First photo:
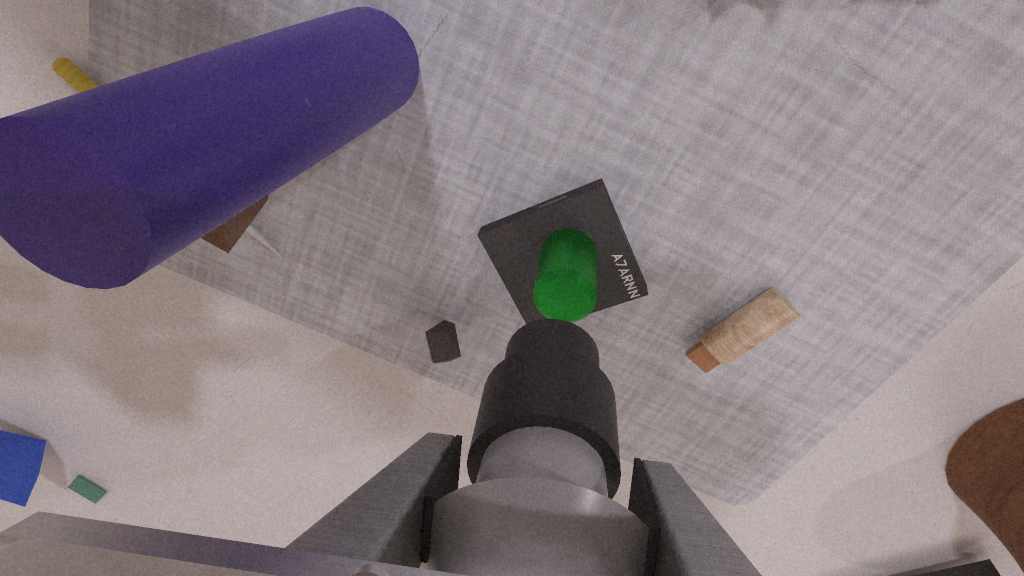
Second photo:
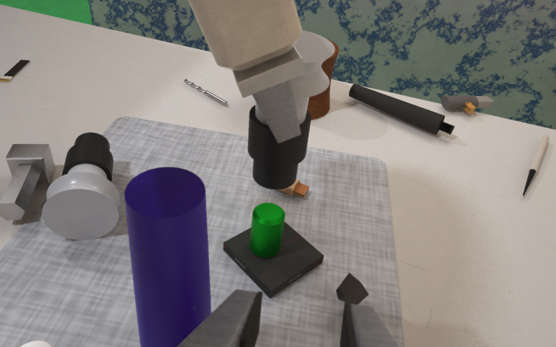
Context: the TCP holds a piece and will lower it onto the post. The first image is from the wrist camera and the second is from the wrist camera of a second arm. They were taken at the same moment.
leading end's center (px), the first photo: (552, 357)
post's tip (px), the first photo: (564, 300)
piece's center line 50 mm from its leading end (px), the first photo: (539, 515)
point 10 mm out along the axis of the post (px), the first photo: (562, 317)
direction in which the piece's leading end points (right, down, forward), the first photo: [0.11, -0.49, 0.86]
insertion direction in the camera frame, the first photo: [0.13, -0.51, 0.85]
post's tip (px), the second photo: (269, 211)
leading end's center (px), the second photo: (274, 175)
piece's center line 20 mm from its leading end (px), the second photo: (277, 146)
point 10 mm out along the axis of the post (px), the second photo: (270, 199)
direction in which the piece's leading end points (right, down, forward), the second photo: [-0.08, 0.79, 0.60]
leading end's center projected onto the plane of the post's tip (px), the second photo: (269, 213)
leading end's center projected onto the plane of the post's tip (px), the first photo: (558, 299)
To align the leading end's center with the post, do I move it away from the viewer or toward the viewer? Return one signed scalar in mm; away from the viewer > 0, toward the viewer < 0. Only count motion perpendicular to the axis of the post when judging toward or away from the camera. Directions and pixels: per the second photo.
1.7
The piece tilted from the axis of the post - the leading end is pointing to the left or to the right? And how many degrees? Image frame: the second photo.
right, 1°
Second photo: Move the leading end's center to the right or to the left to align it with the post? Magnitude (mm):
left, 0.4 mm
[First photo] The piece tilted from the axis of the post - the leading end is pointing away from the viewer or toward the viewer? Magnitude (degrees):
away, 1°
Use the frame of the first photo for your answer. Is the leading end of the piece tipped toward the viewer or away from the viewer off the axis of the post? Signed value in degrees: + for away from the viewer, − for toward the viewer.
1
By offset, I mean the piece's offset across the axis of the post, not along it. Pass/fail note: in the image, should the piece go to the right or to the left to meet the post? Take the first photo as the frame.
To the right
